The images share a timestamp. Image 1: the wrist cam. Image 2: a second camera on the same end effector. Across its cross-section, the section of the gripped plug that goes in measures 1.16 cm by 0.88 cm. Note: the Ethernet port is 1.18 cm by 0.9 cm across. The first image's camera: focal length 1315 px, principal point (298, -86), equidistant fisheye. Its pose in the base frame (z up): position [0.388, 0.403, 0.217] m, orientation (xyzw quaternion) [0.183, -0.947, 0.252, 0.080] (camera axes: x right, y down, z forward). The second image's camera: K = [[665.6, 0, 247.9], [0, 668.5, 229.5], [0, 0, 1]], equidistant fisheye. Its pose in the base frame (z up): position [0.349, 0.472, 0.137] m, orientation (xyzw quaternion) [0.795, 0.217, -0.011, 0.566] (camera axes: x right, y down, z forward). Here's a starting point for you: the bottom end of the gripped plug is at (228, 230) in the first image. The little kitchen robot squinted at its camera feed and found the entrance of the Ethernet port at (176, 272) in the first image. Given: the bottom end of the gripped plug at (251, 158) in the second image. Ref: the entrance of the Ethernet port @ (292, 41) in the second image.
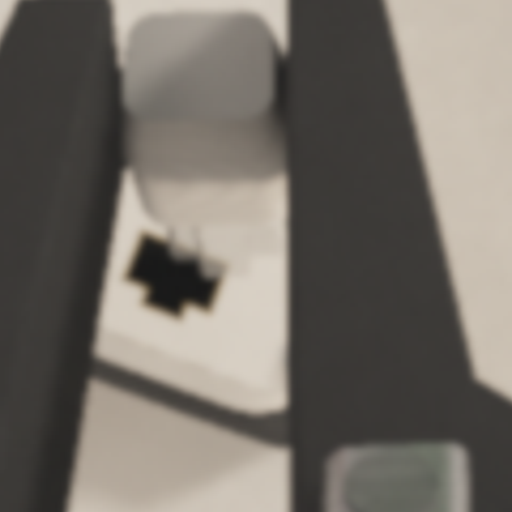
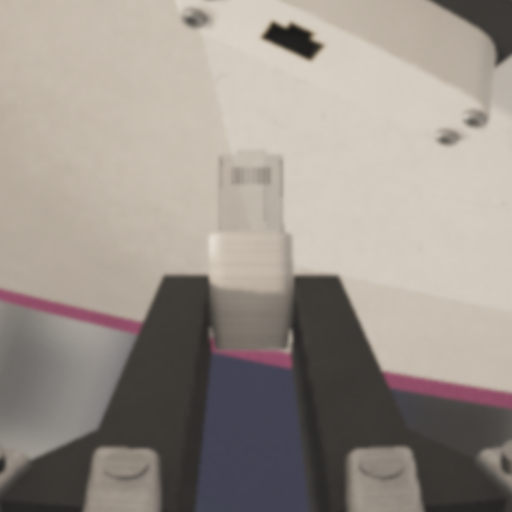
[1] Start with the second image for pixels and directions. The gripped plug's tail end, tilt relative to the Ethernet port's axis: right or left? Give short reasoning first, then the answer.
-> Tip at (251, 158)
30 mm back along its center line: (251, 318)
If it were straight, that would be at (205, 308)
The difference has a component of 47.4 px right
At about 5.66 px/mm, that's 47.4 / 5.66 = 8.4 mm
Its tail end leans asin(8.4 / 30) = 16° that way, so its tip points left
Answer: Right
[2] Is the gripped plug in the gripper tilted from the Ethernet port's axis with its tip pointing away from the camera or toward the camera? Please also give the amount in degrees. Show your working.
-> If it were straight, the gripped plug would be seen about 63° from end-on
It's seen about 72° from end-on
Its tail end leans 72 - 63 = 9° away from the camera, so its tip points toward the camera
Answer: Toward, 9 deg
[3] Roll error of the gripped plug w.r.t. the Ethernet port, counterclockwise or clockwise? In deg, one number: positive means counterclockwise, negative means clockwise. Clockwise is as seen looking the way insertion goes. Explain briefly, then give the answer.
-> Across its tip, its midline runs from (220, 158) to (281, 158)
Matched to the Ethernet port, that would run from (221, 155) to (279, 161)
So it's rolled about 19° counterclockwise
Answer: 19
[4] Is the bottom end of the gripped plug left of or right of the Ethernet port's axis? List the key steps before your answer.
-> Tip at (251, 158), Ethernet port at (292, 41)
Gap along the axis ≈ 30.5 mm
Pushed straight in, it lands at (288, 36)
Its miss has a component of 4.7 px left
Scale that way ≈ 4.72 px/mm
Offset = 4.7 / 4.72 = 1.0 mm
Answer: Left
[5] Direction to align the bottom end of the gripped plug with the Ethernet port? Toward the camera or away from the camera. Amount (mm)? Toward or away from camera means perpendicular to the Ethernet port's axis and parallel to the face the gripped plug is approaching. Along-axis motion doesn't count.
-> Away, 1.4 mm
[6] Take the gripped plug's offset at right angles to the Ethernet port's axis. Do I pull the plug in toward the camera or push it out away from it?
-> Push it out away from the camera, 1.4 mm.
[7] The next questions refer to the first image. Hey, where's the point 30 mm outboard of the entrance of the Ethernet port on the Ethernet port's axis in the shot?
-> (219, 218)
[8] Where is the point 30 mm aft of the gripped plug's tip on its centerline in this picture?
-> (204, 96)
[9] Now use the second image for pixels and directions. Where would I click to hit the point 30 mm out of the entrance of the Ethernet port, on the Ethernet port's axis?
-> (255, 161)
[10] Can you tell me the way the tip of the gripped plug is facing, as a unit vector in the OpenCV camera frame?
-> [0.00, -0.98, 0.21]
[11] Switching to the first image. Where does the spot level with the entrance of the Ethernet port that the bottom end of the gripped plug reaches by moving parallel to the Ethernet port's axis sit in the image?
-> (182, 283)
